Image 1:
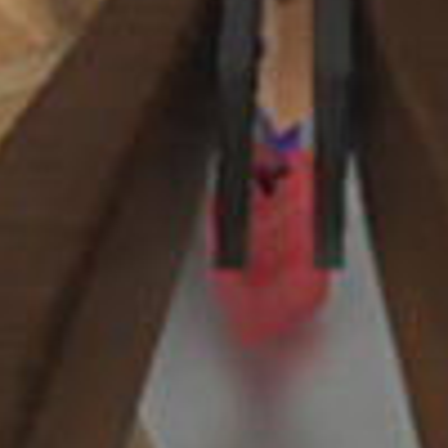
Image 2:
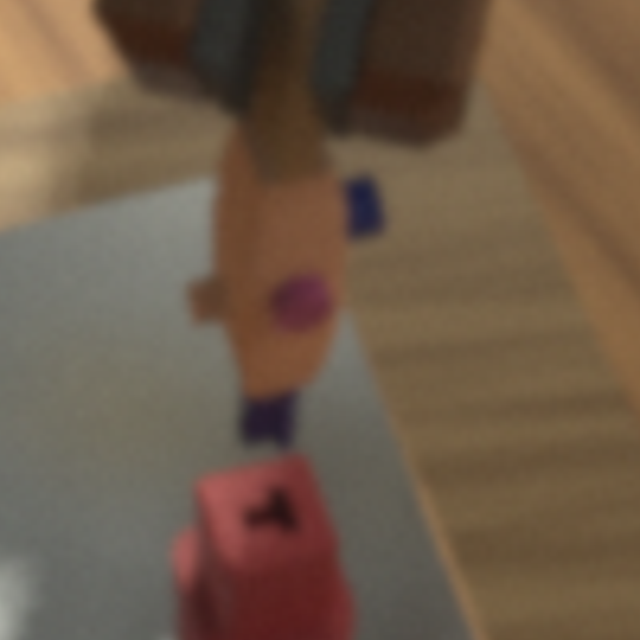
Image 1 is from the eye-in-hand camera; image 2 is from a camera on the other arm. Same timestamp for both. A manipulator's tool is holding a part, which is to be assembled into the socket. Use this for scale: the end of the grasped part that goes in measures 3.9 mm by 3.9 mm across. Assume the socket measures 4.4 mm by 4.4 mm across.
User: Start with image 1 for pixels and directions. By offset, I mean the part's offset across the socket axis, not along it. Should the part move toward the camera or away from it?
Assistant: away
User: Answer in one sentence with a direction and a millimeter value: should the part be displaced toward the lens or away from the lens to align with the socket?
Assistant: It should be displaced 1.6 mm away from the lens.
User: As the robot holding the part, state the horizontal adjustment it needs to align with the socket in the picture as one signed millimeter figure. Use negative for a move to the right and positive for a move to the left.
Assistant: +1.0 mm
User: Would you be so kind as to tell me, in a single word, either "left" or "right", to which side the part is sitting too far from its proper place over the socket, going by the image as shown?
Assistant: right
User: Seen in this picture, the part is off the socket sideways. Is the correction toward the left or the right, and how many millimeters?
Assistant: Toward the left, 1.0 mm
